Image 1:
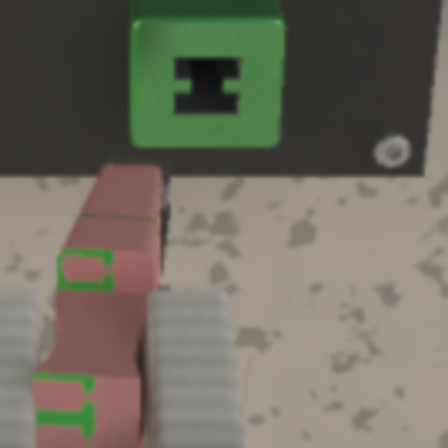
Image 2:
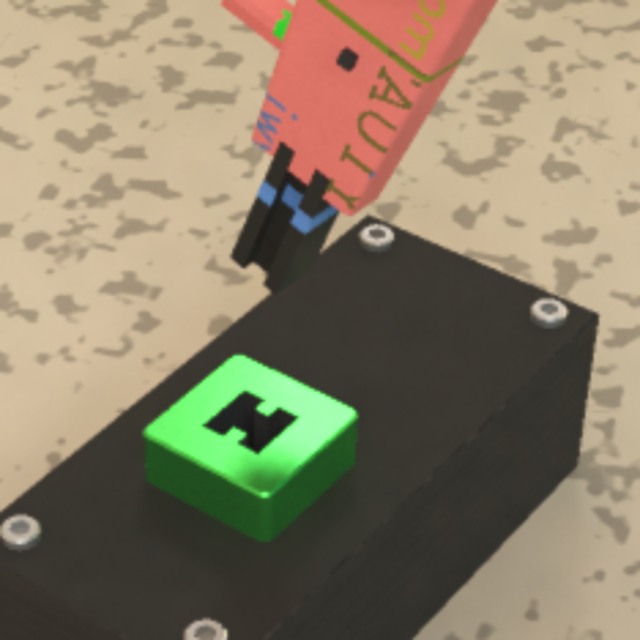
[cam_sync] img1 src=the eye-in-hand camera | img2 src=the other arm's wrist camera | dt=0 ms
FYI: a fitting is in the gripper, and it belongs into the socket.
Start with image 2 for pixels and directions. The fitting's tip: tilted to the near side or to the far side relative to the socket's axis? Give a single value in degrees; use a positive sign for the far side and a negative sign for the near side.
7

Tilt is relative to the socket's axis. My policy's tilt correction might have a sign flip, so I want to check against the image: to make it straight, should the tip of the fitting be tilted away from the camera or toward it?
The tip should be tilted toward the camera.

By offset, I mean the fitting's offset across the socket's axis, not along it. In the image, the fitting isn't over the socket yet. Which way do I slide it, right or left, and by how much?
Left, 2.4 mm

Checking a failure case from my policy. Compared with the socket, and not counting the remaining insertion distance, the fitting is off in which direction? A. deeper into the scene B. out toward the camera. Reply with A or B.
A

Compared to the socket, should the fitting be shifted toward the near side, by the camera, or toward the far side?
Toward the near side, 10.5 mm.

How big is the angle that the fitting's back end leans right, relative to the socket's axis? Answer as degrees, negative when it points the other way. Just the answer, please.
18

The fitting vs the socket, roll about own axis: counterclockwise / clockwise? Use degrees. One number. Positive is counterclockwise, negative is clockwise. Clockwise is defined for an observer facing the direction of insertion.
0

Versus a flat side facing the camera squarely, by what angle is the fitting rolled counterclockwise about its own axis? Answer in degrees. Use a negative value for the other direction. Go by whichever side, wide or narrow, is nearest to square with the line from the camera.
-21
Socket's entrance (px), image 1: (207, 86)
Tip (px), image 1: (139, 188)
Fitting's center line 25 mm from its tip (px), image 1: (125, 255)
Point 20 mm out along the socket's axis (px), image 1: (218, 170)
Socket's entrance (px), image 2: (251, 421)
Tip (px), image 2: (270, 265)
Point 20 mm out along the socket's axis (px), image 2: (251, 300)
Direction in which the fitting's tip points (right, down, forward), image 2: [-0.31, 0.62, 0.72]
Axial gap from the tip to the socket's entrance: 17.7 mm
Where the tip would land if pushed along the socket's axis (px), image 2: (269, 370)
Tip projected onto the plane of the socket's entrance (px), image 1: (136, 112)

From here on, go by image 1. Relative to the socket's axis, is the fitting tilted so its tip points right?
Yes

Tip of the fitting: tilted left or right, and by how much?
Right by 4°
